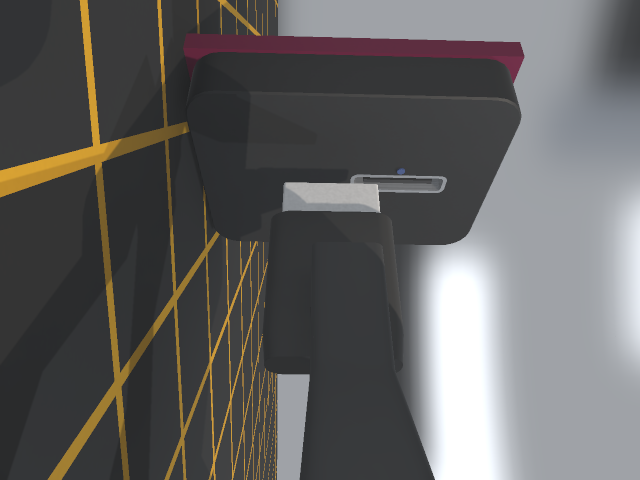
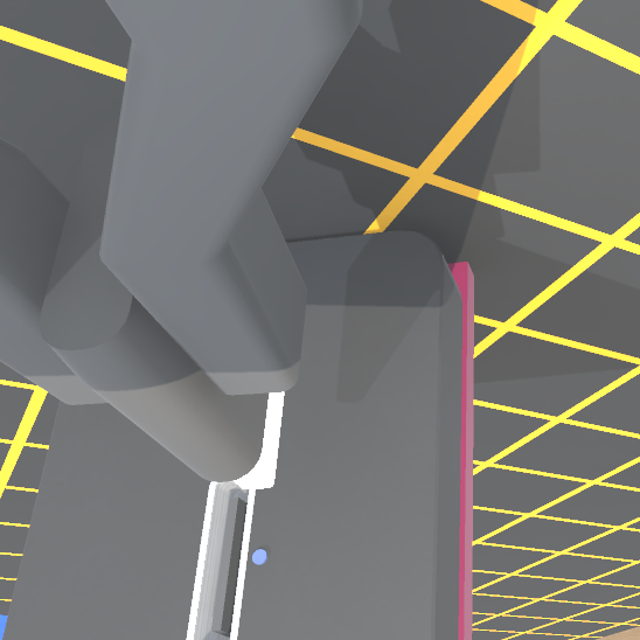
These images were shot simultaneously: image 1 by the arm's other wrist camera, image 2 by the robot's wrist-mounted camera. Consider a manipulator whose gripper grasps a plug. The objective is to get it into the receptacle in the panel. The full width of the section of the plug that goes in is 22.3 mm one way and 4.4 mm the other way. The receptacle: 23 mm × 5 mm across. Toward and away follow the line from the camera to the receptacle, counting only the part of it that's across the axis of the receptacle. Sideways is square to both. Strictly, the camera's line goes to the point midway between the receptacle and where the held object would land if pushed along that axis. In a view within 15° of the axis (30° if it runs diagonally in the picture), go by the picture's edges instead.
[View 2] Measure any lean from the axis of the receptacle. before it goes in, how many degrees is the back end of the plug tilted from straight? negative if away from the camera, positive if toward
+4°
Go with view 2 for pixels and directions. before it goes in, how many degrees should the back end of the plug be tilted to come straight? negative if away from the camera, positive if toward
-4°
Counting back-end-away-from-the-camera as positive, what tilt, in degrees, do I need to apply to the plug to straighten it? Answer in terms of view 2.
4 degrees
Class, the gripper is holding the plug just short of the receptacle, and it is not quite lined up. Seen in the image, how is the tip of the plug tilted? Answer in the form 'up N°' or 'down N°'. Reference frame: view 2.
down 3°
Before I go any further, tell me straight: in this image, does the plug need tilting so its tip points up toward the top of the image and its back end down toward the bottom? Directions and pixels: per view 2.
Yes
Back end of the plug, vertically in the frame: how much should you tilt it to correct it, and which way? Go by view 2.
3°, down
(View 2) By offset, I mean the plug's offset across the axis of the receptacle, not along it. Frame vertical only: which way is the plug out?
Toward the top
